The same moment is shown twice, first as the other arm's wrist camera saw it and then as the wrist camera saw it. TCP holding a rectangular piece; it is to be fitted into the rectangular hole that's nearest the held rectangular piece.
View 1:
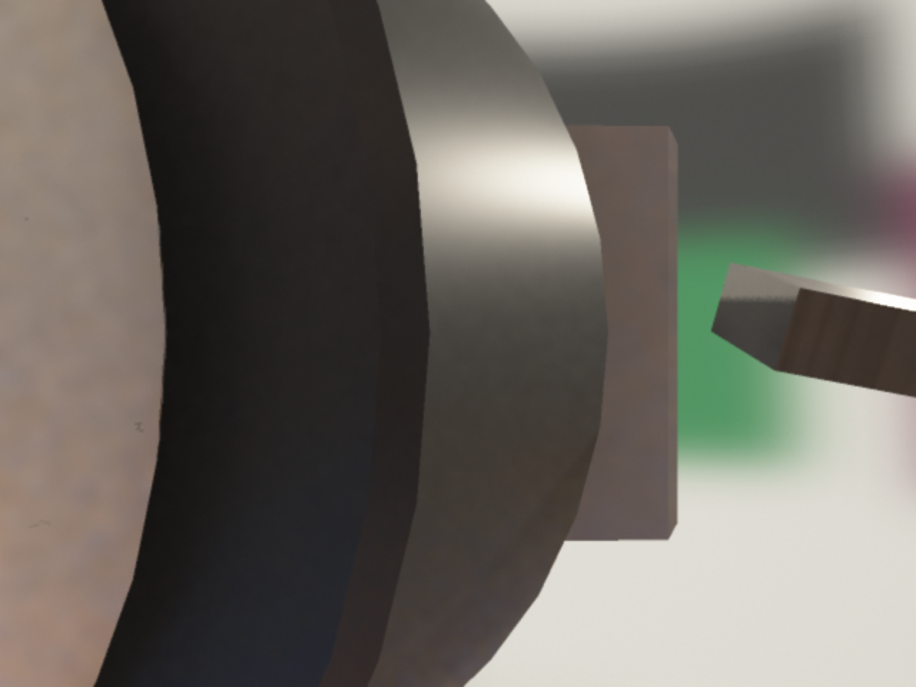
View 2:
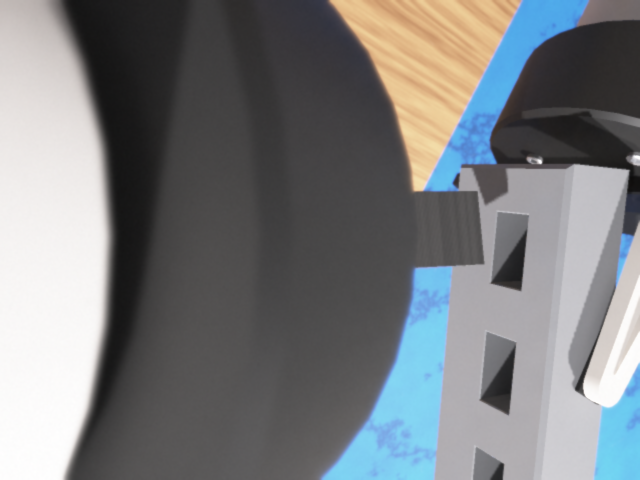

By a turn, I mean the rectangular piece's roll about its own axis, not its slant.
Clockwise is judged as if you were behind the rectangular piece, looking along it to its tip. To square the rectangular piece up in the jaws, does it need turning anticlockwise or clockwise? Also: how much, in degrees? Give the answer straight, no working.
Clockwise, 6.4°
